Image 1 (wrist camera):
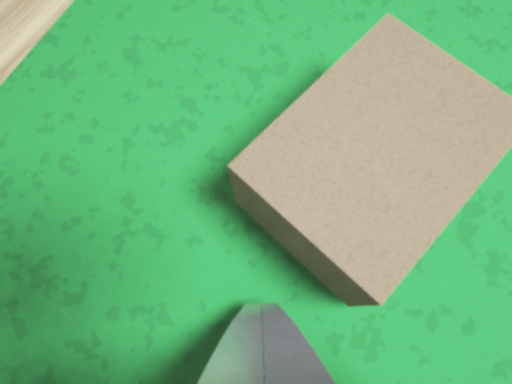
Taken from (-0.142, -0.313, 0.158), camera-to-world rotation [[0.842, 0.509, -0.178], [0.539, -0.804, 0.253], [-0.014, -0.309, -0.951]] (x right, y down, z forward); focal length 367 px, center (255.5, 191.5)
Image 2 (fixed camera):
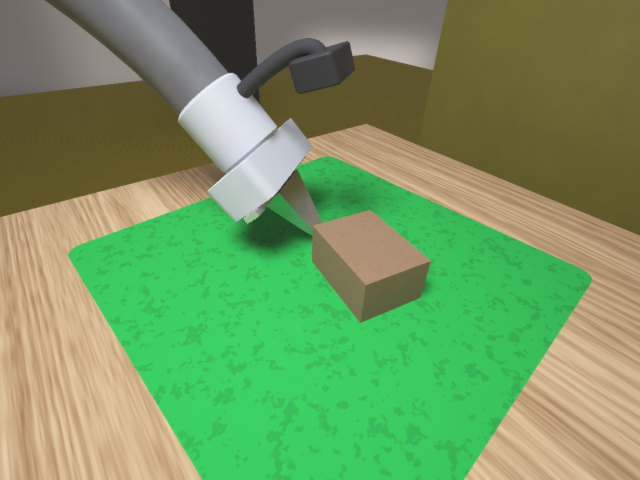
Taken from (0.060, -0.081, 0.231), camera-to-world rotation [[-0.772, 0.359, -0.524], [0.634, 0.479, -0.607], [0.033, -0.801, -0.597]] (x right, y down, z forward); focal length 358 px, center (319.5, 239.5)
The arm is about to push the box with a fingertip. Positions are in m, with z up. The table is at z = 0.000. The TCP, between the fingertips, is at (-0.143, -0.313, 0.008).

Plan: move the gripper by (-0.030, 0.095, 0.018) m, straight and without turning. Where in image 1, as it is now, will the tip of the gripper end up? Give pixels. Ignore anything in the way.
(323, 68)

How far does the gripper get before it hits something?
About 0.024 m
